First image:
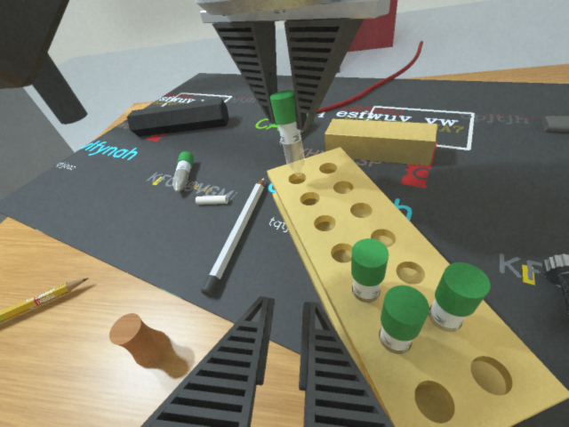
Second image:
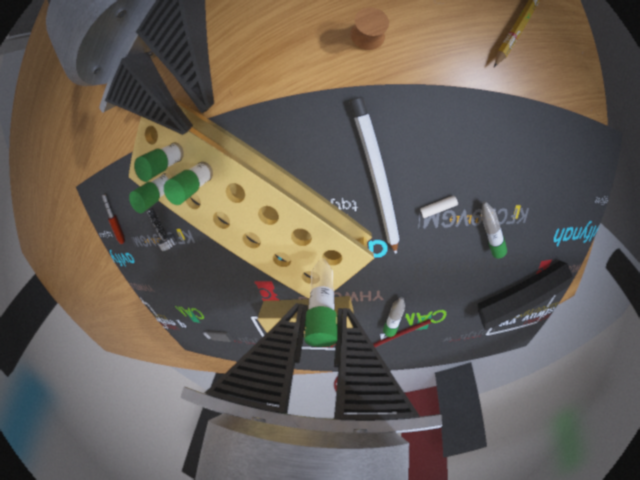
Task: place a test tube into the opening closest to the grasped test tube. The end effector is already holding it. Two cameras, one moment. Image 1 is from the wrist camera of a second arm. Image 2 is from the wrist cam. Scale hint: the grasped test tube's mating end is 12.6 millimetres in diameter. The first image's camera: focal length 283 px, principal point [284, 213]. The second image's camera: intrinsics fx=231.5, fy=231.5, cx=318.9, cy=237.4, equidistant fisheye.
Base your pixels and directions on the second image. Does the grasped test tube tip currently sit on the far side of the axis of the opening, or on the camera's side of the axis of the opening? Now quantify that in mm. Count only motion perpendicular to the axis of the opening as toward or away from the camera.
camera's side, 4.6 mm
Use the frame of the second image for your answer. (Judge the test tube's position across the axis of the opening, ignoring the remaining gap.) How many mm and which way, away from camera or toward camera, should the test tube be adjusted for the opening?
4.6 mm away from the camera.
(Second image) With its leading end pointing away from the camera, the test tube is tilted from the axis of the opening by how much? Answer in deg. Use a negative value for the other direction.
-2
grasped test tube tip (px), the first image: [298, 175]
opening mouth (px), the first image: [297, 178]
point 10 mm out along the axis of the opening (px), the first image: [295, 167]
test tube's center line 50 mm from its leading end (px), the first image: [284, 104]
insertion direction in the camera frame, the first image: [0.15, 0.70, 0.70]
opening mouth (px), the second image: [332, 257]
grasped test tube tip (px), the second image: [322, 259]
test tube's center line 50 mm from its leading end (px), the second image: [321, 329]
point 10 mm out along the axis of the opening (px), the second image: [331, 267]
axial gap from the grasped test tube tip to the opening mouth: 8.5 mm
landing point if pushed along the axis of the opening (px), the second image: [323, 251]
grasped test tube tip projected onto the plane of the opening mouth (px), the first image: [299, 184]
